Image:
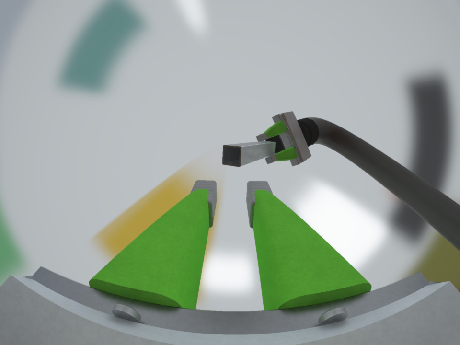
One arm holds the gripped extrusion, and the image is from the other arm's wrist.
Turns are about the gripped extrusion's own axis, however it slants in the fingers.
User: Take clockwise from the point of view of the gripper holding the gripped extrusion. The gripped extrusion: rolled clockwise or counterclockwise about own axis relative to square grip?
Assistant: Counterclockwise
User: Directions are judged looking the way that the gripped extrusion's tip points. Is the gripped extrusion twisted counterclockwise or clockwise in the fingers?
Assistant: Counterclockwise
